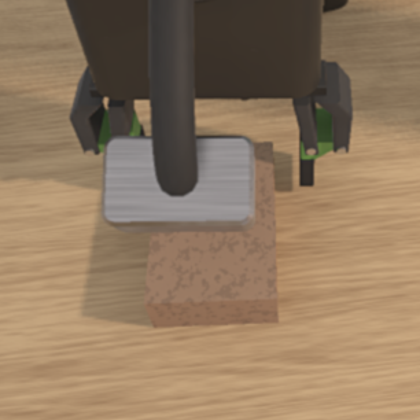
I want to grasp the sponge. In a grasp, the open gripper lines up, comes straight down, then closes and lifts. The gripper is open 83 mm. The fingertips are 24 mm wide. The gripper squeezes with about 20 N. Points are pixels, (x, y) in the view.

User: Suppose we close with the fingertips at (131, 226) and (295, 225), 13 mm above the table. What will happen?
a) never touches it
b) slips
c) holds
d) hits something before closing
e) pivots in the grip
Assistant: c
